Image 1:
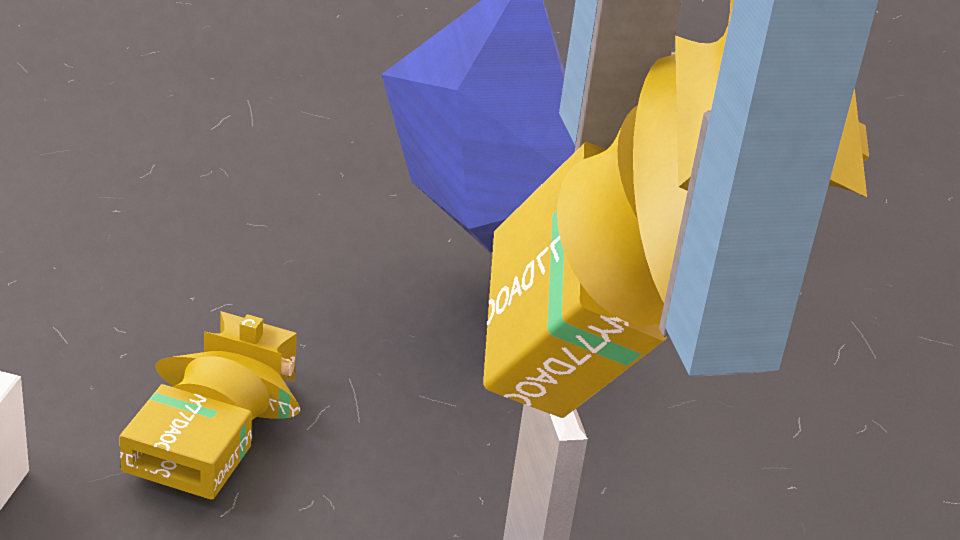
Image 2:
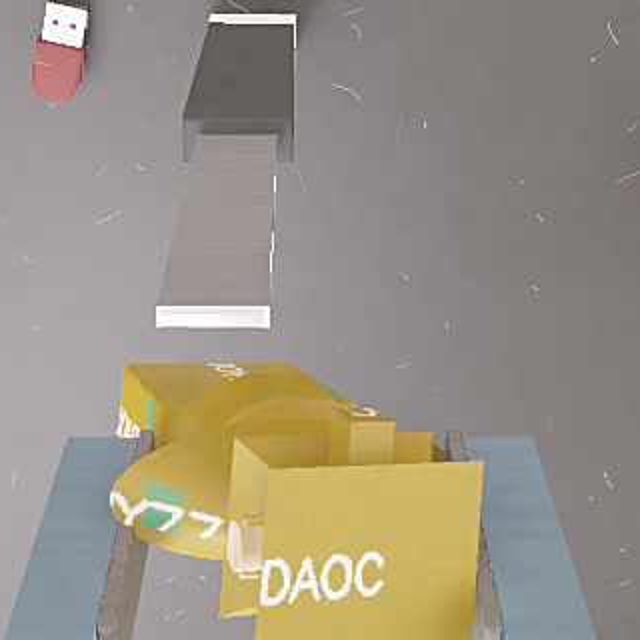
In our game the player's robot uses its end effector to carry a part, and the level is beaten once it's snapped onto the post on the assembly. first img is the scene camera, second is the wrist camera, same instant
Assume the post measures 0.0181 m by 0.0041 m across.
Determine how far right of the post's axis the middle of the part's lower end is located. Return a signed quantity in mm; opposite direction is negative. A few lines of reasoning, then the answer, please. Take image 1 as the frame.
Leading end at (528, 322), post at (559, 392)
Gap along the axis ≈ 13.4 mm
Pushed straight on, it lands at (517, 396)
Its miss has a component of 40.7 px left
Scale that way ≈ 6.97 px/mm
Offset = 40.7 / 6.97 = 5.8 mm
Answer: -5.8
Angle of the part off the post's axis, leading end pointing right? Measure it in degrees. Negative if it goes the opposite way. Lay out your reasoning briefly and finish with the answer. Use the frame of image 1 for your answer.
Leading end at (528, 322)
30 mm back along its center line: (657, 209)
If it were straight, that would be at (555, 134)
The difference has a component of 111.3 px right
At about 7.96 px/mm, that's 111.3 / 7.96 = 14.0 mm
Its rear end leans asin(14.0 / 30) = 28° that way, so its leading end points left
Answer: -28
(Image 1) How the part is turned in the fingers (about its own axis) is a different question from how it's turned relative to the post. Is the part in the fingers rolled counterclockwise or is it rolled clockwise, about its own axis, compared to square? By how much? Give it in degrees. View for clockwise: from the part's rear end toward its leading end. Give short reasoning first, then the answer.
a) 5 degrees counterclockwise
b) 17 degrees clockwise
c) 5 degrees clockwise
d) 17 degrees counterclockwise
Across its leading end, its midline runs from (487, 305) to (567, 338)
Square in the fingers, that would run from (487, 309) to (567, 334)
So it's rolled about 5° clockwise
Answer: c
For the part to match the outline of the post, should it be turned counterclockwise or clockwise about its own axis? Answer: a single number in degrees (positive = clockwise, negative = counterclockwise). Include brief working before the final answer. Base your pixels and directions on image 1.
Across its leading end, its midline runs from (487, 305) to (567, 338)
Matched to the post, that would run from (487, 312) to (567, 331)
So it's rolled about 9° clockwise
Answer: -9
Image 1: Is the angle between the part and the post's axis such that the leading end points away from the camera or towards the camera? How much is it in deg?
15 degrees away
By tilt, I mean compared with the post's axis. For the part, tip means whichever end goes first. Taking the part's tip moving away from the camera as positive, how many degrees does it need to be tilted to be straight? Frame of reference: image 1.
-15°
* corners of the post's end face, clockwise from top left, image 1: (539, 358), (552, 357), (579, 429), (565, 429)
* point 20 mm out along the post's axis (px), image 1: (577, 280)
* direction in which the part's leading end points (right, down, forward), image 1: [-0.52, 0.49, 0.70]
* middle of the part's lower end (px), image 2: (208, 408)
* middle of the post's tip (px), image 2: (212, 320)
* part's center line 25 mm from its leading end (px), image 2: (264, 459)
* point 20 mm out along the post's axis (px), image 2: (200, 402)
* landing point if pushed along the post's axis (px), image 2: (215, 353)
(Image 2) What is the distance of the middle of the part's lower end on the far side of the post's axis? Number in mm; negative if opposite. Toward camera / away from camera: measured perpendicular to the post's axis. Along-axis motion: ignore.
6.2
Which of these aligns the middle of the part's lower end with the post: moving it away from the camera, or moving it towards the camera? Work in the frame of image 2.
towards
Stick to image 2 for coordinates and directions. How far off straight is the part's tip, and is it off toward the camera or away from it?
26°, away from the camera
